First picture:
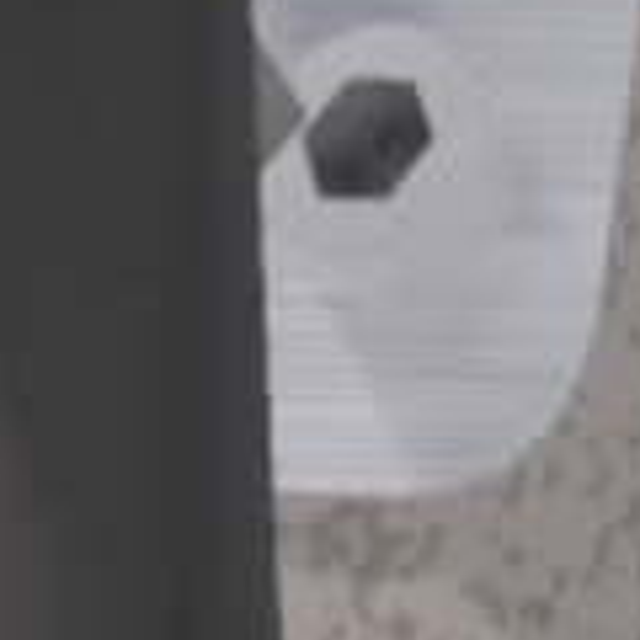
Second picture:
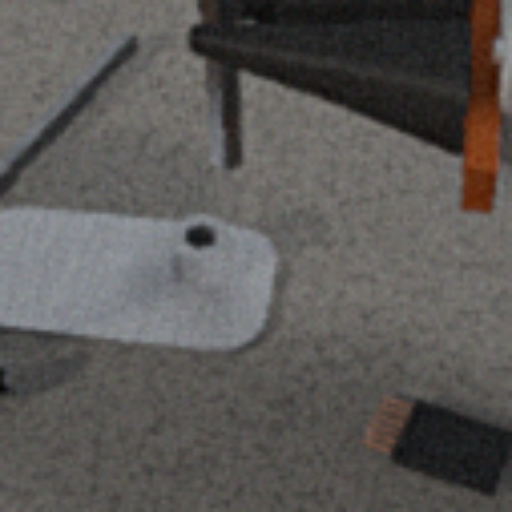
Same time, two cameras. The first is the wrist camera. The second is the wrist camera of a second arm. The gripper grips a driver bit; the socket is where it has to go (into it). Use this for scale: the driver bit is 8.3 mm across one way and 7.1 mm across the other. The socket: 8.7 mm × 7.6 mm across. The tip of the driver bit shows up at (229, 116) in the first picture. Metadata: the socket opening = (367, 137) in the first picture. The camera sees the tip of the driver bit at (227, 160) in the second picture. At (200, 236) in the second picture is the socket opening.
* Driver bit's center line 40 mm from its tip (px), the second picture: (220, 18)

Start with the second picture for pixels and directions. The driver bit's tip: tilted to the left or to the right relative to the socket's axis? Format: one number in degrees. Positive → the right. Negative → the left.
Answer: -0.4

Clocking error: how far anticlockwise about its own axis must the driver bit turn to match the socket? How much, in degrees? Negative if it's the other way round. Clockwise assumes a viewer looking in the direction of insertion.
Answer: 0.0

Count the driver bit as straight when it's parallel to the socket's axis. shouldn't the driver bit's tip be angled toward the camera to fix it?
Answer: no
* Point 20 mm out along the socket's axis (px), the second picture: (195, 178)
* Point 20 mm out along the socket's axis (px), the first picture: (278, 13)
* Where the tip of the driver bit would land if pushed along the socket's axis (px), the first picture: (357, 264)
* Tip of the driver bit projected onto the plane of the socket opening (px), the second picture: (231, 235)
